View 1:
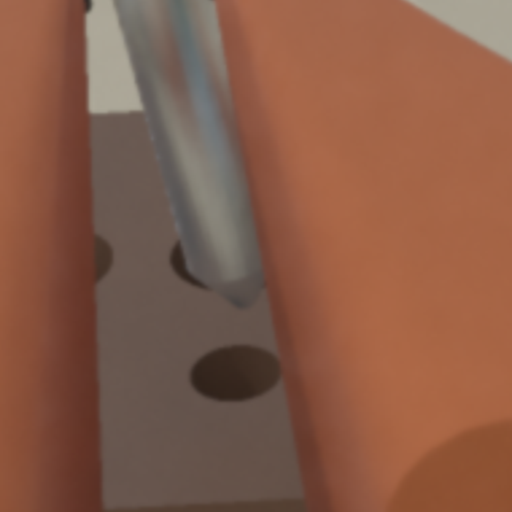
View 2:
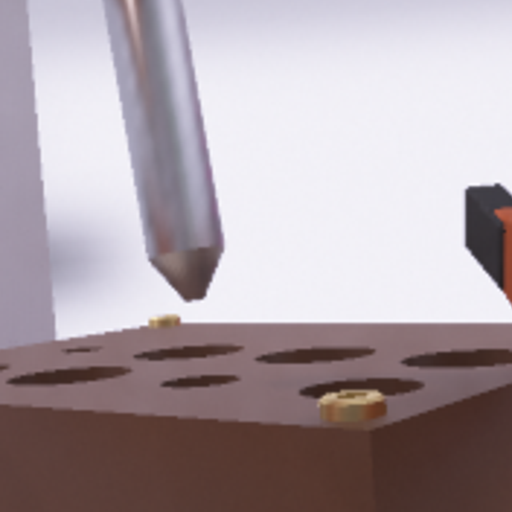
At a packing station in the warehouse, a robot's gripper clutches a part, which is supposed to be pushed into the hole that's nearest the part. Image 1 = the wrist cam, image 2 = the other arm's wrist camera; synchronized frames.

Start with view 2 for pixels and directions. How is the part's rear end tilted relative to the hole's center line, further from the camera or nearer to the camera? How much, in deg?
7° further
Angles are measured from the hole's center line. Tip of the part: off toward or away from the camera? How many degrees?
Toward, 7°
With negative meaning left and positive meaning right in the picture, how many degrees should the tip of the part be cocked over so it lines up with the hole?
-5°
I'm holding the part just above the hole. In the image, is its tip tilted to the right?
Yes
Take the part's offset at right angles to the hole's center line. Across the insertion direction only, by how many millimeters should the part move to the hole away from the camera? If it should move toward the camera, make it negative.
+2.5 mm
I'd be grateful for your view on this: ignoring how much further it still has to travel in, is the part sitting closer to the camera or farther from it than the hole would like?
closer
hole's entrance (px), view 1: (235, 372)
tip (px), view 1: (245, 302)
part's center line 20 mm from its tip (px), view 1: (197, 125)
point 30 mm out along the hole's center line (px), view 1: (211, 112)
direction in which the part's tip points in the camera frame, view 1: [0.22, 0.91, 0.36]
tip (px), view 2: (195, 300)
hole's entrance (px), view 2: (200, 381)
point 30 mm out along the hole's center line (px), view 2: (180, 122)
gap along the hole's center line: 9.6 mm
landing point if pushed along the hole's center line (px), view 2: (201, 384)
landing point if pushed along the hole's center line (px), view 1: (252, 382)
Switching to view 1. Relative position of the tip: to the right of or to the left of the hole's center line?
right
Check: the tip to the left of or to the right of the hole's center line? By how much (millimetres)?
1.6 mm right
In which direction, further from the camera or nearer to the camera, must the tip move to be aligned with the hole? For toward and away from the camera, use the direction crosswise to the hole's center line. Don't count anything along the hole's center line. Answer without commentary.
further
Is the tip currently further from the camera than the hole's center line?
no
